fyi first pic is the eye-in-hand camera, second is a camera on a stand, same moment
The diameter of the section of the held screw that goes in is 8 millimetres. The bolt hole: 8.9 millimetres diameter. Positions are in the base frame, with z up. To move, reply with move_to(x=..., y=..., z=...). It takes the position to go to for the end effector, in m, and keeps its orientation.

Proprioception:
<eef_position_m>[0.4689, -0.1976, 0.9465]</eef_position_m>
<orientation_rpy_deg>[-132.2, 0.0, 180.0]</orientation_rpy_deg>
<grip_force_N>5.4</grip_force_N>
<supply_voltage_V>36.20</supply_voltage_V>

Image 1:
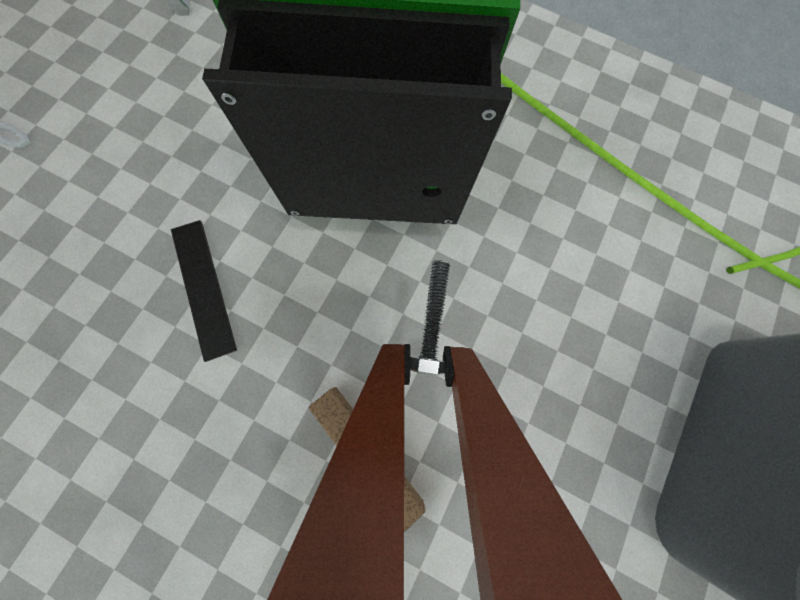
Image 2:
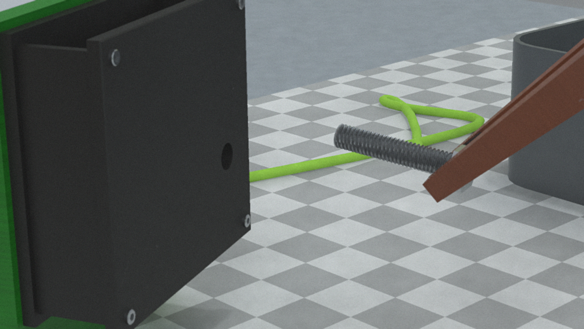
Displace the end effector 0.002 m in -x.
move_to(x=0.4669, y=-0.1976, z=0.9465)
